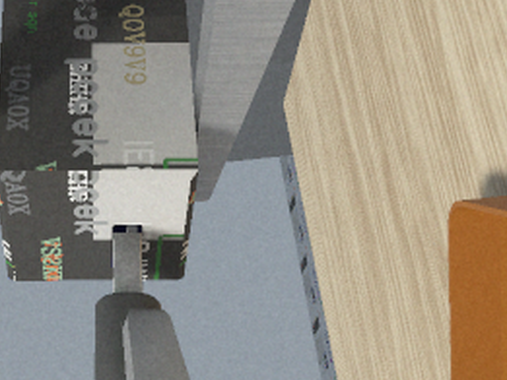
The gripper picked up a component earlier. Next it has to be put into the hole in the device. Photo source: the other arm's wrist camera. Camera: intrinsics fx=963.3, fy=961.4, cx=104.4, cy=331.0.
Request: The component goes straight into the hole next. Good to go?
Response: Yes. It's lined up and straight, so guide it straight in.

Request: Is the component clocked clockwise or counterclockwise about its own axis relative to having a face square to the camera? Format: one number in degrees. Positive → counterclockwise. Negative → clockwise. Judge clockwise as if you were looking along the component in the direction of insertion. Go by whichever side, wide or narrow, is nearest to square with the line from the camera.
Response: -2
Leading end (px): (126, 252)
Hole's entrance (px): (126, 247)
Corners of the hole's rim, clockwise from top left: (111, 224), (143, 224), (140, 268), (111, 268)
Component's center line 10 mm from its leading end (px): (127, 303)
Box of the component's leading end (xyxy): [112, 231, 141, 272]
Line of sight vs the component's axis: 55°
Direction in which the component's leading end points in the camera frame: [0.00, -0.87, 0.50]
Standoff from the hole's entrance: 1 mm
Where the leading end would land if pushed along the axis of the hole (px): (126, 248)
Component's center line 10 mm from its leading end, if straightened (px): (127, 303)
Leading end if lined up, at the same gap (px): (126, 251)
